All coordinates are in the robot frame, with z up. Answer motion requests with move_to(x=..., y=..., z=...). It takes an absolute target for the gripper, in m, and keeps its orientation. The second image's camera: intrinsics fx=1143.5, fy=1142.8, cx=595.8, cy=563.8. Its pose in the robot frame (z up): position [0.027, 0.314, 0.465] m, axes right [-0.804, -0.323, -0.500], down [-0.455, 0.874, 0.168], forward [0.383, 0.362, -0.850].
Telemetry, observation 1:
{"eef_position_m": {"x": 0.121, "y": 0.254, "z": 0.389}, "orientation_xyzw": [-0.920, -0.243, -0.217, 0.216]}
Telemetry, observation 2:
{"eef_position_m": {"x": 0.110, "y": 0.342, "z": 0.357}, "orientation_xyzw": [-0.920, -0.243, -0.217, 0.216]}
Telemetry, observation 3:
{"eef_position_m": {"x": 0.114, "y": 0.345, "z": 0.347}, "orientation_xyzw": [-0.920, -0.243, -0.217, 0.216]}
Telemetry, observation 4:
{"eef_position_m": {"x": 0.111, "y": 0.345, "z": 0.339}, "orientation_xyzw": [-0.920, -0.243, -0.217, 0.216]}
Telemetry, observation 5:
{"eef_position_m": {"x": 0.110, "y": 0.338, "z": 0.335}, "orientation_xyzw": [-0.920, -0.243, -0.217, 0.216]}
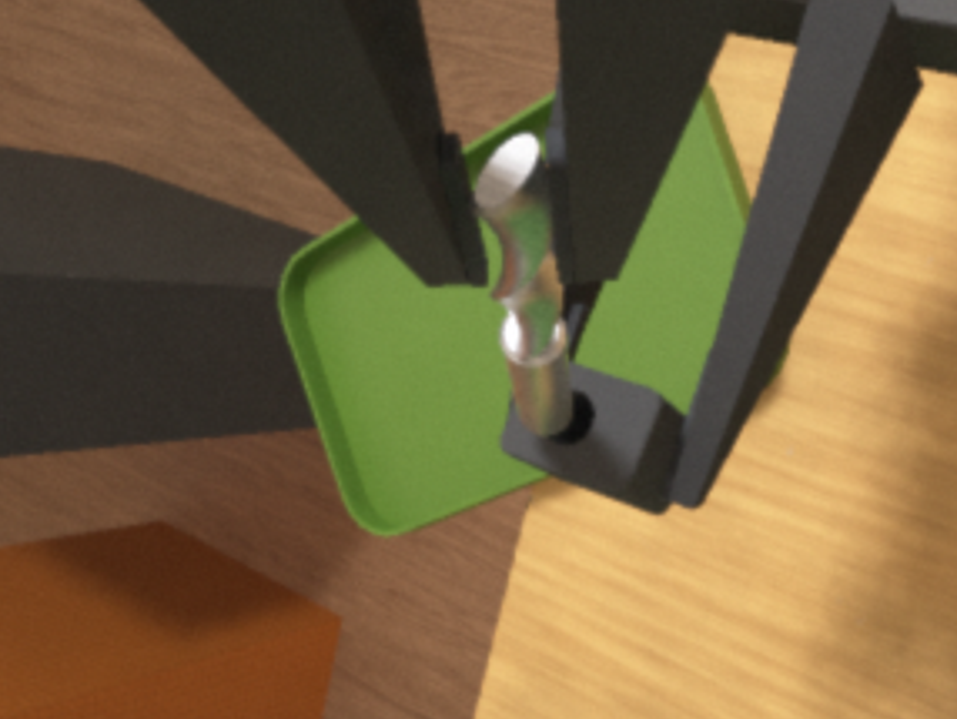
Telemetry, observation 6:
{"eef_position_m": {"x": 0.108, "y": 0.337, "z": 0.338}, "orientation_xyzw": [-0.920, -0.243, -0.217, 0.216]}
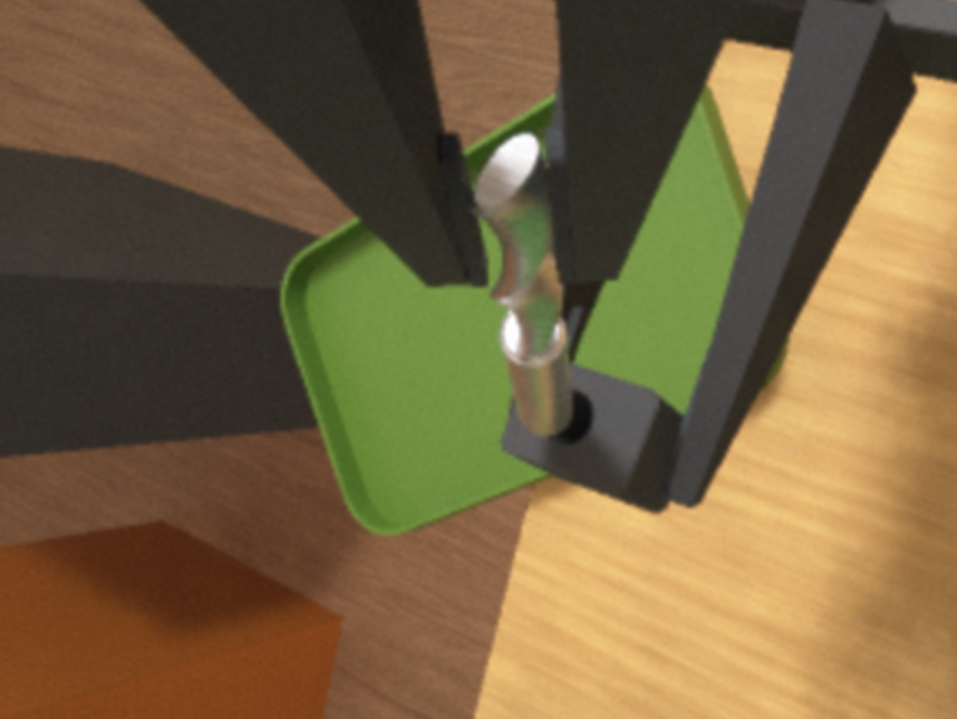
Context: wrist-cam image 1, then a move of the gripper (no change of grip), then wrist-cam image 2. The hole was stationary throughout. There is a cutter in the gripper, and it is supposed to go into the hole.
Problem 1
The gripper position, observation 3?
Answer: {"x": 0.114, "y": 0.345, "z": 0.347}
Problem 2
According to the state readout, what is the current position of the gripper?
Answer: {"x": 0.108, "y": 0.337, "z": 0.338}
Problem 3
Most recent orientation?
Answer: [-0.920, -0.243, -0.217, 0.216]
